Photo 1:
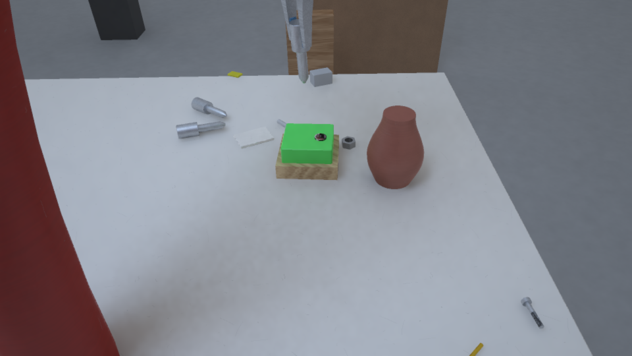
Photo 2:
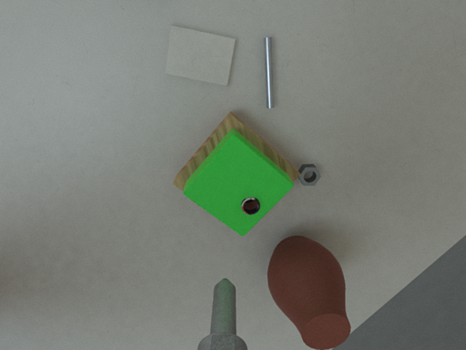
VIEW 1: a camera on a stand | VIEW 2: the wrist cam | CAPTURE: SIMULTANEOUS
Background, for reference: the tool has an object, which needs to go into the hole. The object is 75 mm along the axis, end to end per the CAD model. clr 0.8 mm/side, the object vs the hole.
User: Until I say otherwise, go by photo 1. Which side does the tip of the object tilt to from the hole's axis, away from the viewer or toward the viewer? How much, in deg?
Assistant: 1° away

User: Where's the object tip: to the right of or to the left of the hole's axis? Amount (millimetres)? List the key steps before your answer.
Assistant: Tip at [304, 82], hole at [320, 136]
Gap along the axis ≈ 88.5 mm
Pushed straight in, it lands at [306, 142]
Its miss has a component of 14.2 px to the left
Scale that way ≈ 0.73 px/mm
Offset = 14.2 / 0.73 = 19.5 mm
Answer: 19.5 mm left

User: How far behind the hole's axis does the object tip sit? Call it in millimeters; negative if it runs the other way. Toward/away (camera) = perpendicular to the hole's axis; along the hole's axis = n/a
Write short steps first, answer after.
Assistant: Photo 1: tip at [304, 82], hole at [320, 136]
Photo 2: tip at [225, 280], hole at [250, 206]
Let g be the gap along the axis, d the offset away from photo 1's camera, and s the offset to the right in photo 1
s ≈ -19.5 mm
In photo 1 it looks 66.5 mm out along the axis: 0.84 g + 0.54 d + 0.01 s = 66.5
In photo 2 it looks 38.1 mm out along the axis: 0.48 g - 0.57 d + 0.66 s = 38.1
Solving: g = 88.8 mm, d = -14.6 mm
Answer: -14.6

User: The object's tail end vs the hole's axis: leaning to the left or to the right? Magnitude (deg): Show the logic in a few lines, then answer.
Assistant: Tip at [304, 82]
50 mm back along its center line: [300, 43]
If it were straight, that would be at [302, 43]
The difference has a component of 2.3 px to the left
At about 0.86 px/mm, that's 2.3 / 0.86 = 2.7 mm
Its tail end leans asin(2.7 / 50) = 3° that way, so its tip points to the right
Answer: 3° left
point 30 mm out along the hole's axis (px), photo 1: [320, 117]
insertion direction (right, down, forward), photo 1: [0.02, 0.79, 0.61]
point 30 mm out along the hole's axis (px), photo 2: [255, 224]
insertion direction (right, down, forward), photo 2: [-0.05, -0.37, 0.93]
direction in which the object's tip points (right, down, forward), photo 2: [0.00, -0.35, 0.94]
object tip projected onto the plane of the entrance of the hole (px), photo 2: [222, 207]
